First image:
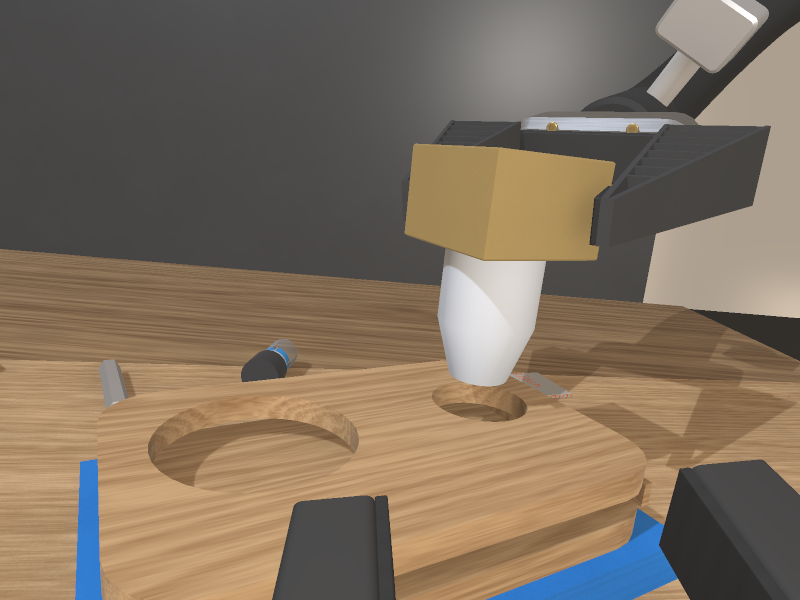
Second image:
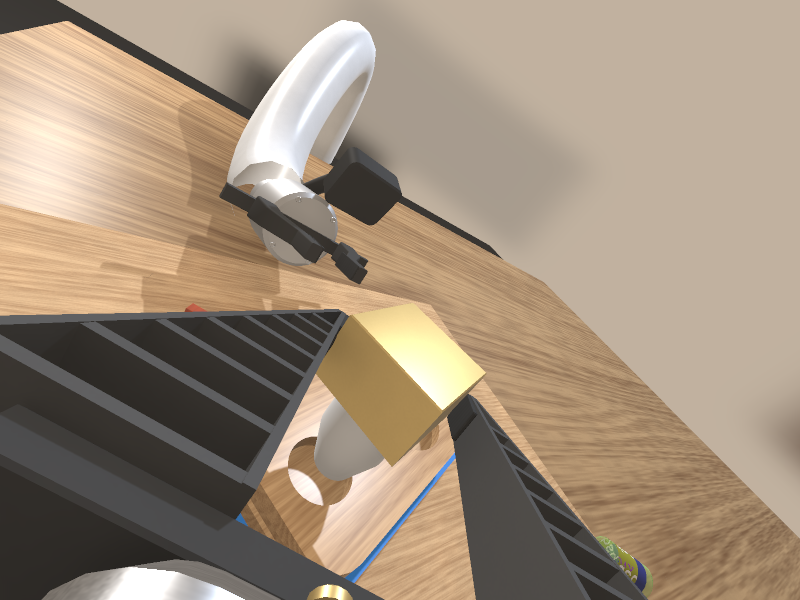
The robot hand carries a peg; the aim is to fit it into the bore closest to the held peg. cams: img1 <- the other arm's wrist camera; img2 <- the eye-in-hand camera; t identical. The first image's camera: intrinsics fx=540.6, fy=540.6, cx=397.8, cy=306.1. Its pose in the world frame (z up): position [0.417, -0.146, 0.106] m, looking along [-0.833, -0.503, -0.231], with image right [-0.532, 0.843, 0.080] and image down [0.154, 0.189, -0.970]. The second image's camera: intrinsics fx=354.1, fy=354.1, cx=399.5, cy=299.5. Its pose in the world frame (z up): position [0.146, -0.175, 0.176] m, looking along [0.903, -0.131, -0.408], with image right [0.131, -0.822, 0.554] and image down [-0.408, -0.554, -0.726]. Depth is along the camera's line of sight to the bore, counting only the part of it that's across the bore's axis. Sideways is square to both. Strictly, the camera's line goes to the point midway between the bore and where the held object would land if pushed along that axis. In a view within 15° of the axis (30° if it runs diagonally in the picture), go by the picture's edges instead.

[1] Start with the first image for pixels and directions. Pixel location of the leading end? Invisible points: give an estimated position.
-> [477, 374]
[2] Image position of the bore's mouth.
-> [479, 400]
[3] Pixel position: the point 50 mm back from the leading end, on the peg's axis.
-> [499, 225]
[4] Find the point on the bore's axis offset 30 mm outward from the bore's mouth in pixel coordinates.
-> [489, 314]
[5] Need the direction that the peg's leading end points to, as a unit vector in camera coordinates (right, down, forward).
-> [-0.10, 0.96, 0.26]
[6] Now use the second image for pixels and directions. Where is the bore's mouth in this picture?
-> [321, 468]
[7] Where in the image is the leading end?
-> [334, 459]
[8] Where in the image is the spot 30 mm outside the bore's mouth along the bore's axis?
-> [354, 430]
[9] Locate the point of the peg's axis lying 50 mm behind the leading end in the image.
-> [393, 385]
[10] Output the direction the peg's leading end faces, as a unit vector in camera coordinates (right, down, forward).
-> [-0.53, 0.75, 0.40]
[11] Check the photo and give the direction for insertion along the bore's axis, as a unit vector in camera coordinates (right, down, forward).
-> [-0.55, 0.73, 0.41]
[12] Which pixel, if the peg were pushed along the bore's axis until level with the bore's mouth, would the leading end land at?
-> [324, 470]
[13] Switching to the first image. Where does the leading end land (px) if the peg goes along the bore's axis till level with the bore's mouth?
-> [474, 399]
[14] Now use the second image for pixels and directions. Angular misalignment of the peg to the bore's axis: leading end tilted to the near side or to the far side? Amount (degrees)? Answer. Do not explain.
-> 0°
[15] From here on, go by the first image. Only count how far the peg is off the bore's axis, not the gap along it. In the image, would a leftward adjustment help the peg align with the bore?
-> No
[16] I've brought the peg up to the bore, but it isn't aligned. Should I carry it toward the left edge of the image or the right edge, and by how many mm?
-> The right edge, 1.5 mm
